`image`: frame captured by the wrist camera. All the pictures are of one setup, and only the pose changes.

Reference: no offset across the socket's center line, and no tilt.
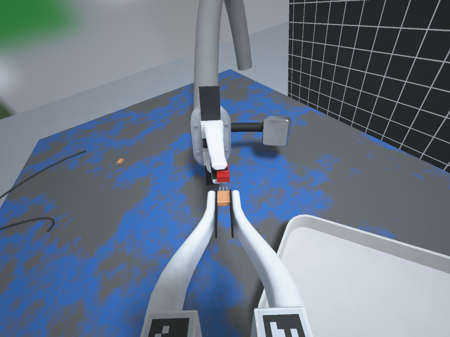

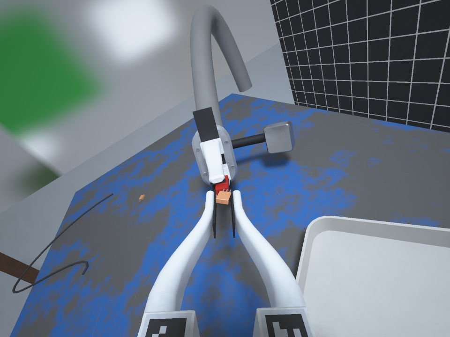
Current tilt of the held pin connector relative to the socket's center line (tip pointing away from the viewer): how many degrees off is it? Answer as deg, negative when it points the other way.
4
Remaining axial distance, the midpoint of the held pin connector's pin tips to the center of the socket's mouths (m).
0.0047 m

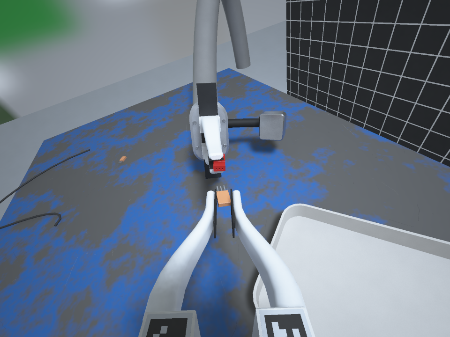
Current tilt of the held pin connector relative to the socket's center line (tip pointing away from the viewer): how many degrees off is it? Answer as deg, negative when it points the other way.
-5
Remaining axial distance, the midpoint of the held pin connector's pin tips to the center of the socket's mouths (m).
0.0245 m

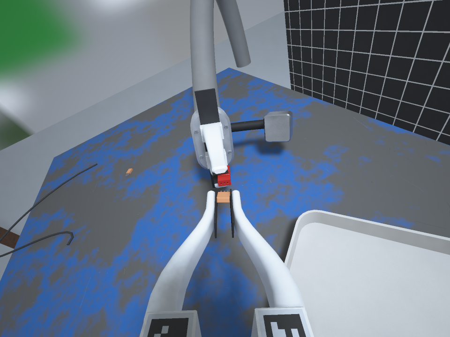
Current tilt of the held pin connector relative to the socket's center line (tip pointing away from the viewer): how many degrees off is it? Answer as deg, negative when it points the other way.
19
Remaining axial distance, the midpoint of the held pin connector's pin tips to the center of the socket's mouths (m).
0.0088 m

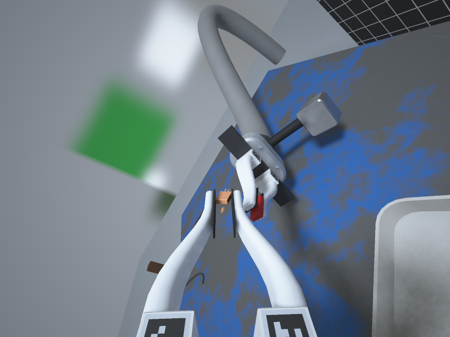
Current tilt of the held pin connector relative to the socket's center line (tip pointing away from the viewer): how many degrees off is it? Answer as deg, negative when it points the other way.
10
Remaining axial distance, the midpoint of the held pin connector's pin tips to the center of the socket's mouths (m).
0.0010 m

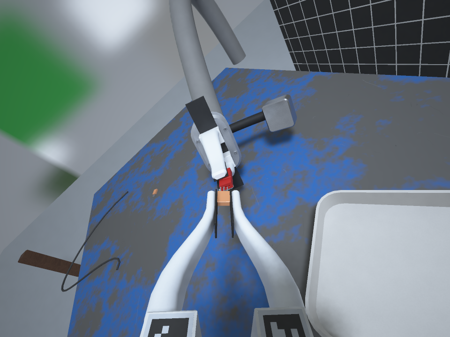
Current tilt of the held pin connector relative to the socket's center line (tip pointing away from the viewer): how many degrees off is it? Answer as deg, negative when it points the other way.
0
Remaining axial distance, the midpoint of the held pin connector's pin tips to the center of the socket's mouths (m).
0.0070 m

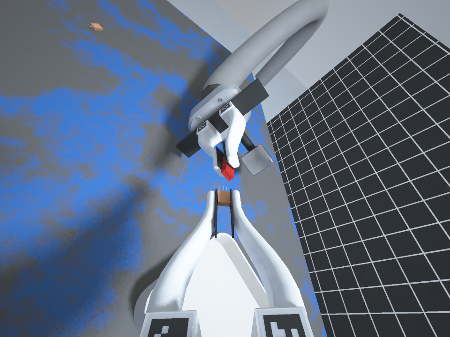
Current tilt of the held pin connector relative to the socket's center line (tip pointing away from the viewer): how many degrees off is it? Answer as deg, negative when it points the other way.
1
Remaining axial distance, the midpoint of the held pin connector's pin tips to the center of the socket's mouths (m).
0.0117 m

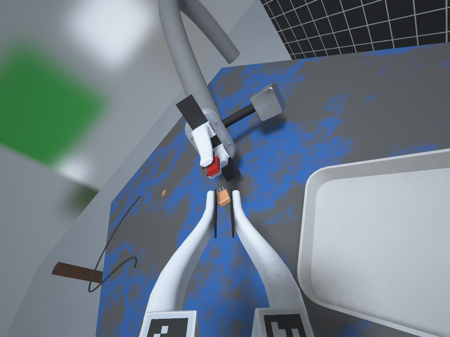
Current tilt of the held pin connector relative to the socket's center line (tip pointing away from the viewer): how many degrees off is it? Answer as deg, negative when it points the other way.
7
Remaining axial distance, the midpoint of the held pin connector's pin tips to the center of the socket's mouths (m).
0.0254 m
